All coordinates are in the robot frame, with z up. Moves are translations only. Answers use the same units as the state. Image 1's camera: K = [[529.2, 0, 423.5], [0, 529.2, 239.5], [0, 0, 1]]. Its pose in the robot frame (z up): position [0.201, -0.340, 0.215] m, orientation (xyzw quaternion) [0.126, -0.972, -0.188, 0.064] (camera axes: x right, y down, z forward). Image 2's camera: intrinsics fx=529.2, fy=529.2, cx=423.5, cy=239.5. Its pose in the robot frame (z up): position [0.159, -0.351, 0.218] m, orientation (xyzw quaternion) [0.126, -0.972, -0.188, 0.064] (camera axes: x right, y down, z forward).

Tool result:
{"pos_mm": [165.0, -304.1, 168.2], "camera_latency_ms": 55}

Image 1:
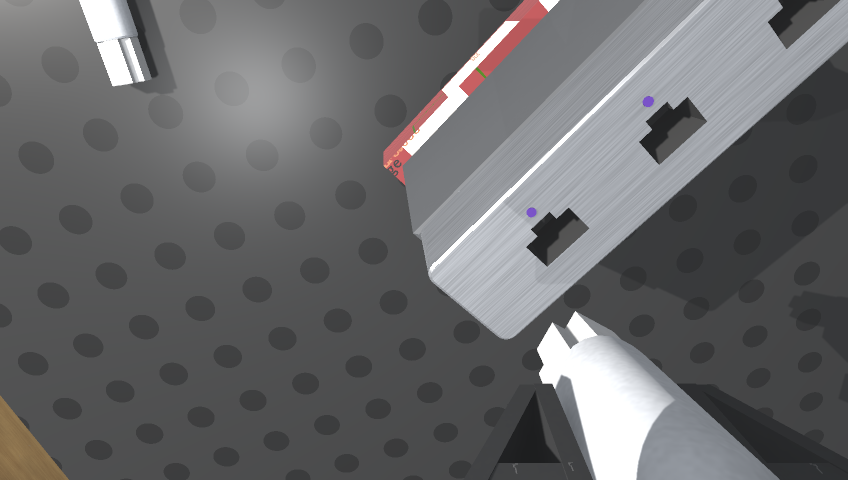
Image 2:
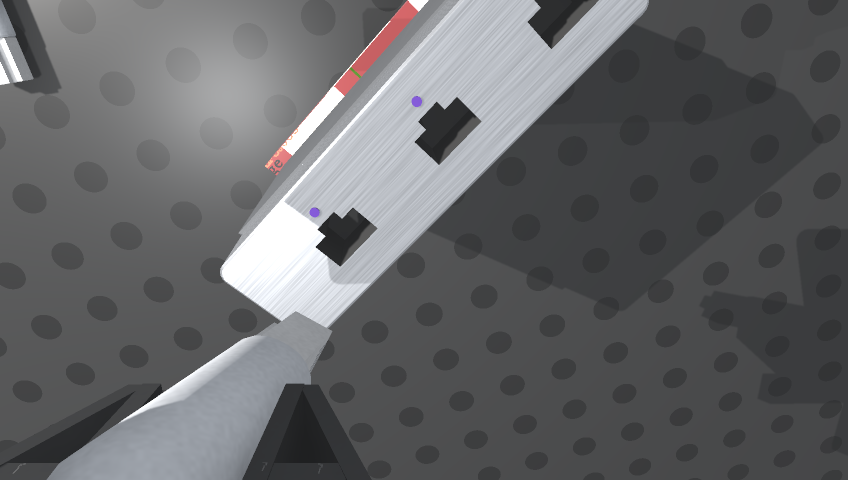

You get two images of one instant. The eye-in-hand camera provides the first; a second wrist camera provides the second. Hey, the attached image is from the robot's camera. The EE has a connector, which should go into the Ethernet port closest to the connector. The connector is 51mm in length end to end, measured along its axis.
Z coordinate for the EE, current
168.2 mm

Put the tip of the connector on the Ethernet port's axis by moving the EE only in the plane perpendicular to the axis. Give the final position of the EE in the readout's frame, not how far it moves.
[160.9, -312.4, 168.2]
